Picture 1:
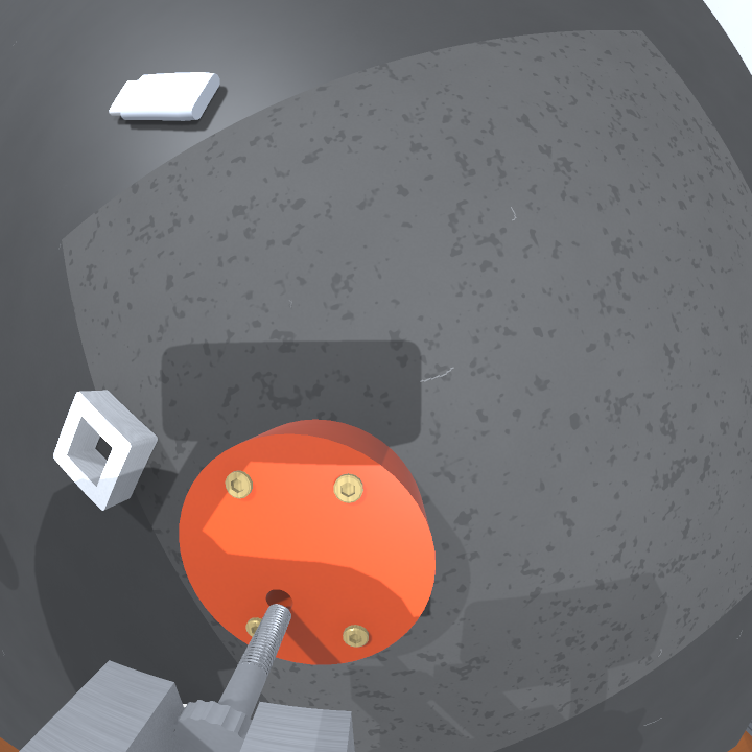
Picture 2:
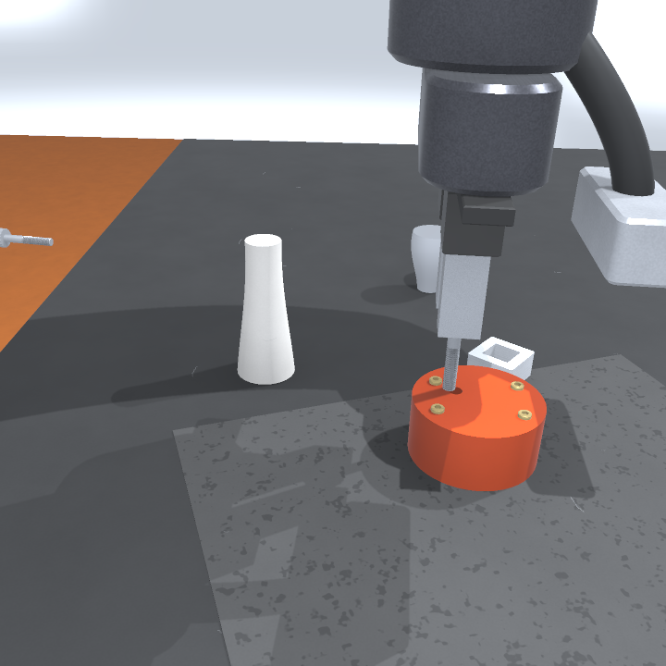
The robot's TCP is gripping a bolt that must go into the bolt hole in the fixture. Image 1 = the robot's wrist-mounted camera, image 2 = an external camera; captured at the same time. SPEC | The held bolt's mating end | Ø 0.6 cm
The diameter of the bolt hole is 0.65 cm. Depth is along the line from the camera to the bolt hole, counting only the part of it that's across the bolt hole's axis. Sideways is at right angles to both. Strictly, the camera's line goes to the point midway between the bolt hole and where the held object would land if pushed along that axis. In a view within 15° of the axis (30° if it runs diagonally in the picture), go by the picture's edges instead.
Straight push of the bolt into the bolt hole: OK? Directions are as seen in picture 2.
Not yet. Move the bolt 3.0 mm to the right. Then push it straight in.
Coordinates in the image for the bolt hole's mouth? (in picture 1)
(279, 600)
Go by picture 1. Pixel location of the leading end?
(279, 613)
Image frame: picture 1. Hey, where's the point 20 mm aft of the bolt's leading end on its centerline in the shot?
(254, 667)
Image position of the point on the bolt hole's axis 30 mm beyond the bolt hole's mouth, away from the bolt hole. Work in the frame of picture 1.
(237, 686)
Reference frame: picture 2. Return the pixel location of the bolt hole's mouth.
(455, 390)
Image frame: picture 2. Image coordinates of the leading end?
(448, 388)
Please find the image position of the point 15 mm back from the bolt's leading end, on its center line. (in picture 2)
(452, 359)
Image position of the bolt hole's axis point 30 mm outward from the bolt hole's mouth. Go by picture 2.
(462, 332)
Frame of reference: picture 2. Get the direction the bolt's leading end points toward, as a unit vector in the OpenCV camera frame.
[-0.02, 0.89, 0.46]
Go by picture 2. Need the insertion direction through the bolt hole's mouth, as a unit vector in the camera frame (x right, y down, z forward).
[-0.02, 0.89, 0.46]
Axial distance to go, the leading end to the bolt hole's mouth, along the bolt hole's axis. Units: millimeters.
1.1 mm
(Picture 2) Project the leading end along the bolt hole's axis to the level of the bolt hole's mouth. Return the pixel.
(448, 390)
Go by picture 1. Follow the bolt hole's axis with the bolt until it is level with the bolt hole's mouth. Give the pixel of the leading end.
(280, 611)
